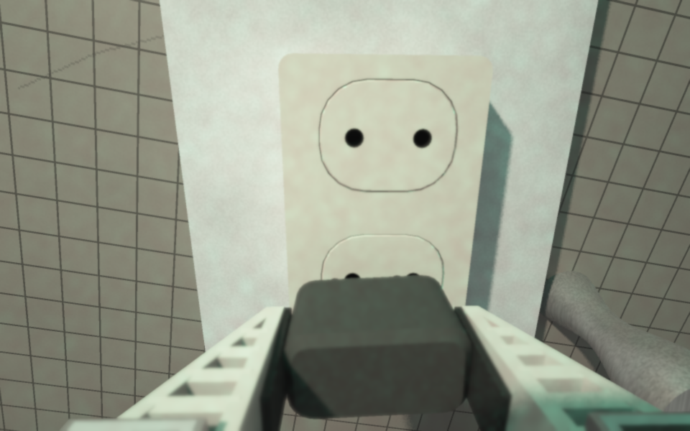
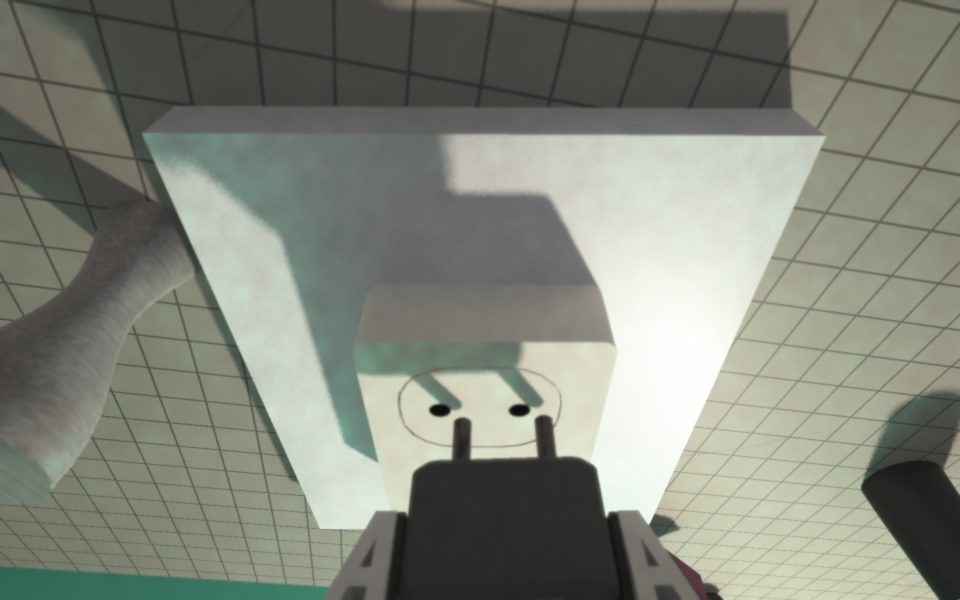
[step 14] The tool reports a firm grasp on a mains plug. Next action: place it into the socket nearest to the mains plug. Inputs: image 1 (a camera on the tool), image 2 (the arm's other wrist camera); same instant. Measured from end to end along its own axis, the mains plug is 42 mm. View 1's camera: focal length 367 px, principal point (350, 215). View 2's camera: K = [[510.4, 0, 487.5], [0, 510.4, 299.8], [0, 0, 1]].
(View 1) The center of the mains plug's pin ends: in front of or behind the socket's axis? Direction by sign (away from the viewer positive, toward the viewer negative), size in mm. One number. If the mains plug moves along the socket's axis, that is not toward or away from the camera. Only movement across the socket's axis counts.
-1.6
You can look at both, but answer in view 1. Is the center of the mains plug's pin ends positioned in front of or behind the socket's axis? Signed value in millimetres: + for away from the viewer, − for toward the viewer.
-1.6
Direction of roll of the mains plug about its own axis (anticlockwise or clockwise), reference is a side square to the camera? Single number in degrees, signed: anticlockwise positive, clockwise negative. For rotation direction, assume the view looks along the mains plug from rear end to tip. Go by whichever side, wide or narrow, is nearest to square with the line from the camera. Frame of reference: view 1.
-5
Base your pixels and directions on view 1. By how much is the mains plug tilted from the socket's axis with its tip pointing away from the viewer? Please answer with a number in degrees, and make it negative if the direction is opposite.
0
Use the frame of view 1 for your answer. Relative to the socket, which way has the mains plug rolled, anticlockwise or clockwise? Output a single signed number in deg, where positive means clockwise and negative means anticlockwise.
-3
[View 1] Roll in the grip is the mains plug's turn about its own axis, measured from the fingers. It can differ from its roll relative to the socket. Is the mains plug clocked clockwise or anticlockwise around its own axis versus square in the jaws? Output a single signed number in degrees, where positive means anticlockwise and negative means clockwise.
3
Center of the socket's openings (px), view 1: (382, 280)
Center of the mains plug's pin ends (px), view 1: (365, 282)
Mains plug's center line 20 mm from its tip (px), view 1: (370, 319)
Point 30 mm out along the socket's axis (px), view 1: (396, 340)
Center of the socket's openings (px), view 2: (479, 410)
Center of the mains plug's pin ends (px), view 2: (502, 419)
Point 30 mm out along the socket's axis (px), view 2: (478, 536)
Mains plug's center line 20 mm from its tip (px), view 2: (505, 500)
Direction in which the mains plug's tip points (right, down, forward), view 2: [-0.01, -0.65, 0.76]
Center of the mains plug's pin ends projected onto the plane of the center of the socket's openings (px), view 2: (502, 411)
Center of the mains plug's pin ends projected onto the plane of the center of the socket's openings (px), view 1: (365, 278)
